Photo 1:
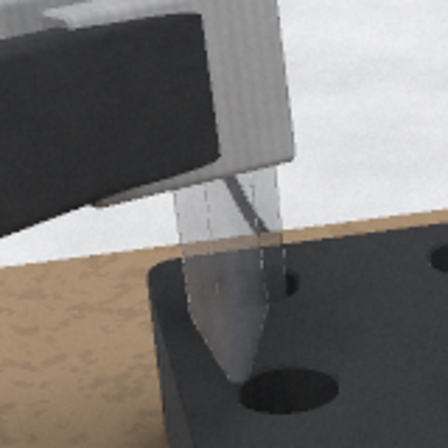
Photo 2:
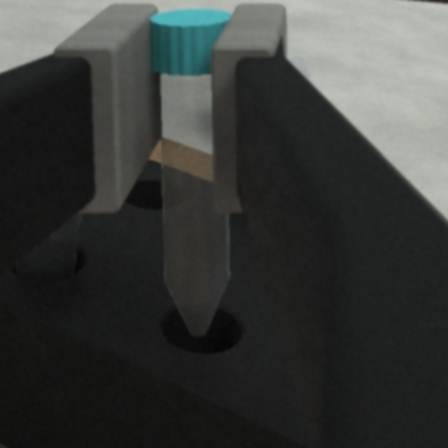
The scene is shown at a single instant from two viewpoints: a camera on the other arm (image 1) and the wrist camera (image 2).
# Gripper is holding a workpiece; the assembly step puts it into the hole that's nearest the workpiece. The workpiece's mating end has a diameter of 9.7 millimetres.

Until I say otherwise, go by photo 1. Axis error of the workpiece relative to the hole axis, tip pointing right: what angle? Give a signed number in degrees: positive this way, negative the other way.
2
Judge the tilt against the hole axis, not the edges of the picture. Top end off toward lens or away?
away
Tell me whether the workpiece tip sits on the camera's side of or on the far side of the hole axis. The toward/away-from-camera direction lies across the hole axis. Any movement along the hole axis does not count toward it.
Camera's side
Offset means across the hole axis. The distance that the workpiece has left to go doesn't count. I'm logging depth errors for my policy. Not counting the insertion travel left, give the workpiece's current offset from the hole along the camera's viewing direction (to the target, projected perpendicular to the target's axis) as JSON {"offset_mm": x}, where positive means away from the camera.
{"offset_mm": -3.3}
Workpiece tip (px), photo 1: [238, 379]
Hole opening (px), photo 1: [287, 388]
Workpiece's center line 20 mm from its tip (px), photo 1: [217, 222]
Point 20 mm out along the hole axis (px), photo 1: [274, 242]
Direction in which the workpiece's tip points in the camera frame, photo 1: [0.10, 0.91, 0.41]
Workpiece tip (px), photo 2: [198, 332]
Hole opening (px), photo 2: [202, 326]
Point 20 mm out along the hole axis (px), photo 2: [220, 210]
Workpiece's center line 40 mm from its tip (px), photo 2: [193, 75]
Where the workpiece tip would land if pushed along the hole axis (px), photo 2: [195, 352]
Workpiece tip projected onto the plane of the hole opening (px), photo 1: [241, 404]
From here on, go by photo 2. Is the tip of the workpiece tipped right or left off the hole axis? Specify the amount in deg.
Right, 9 deg
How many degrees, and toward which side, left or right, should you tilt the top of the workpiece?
9 degrees, right
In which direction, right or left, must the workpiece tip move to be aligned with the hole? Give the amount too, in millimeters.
Right, 0.5 mm
